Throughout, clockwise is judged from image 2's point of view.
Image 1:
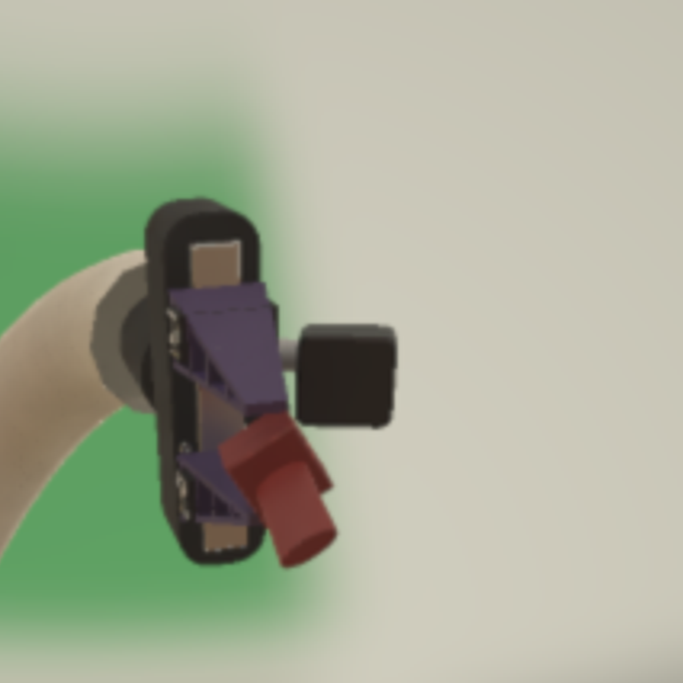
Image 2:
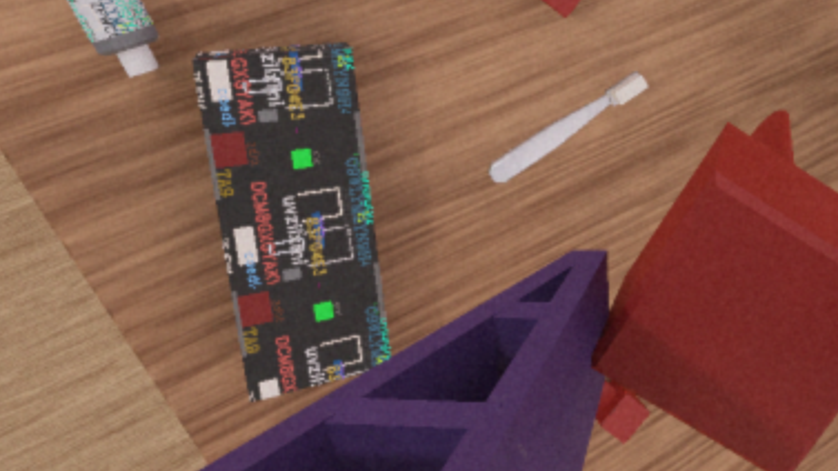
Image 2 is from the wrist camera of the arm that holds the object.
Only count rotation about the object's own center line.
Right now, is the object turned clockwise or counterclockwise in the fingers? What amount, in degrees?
31.3° clockwise
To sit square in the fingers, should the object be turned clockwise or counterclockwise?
counterclockwise
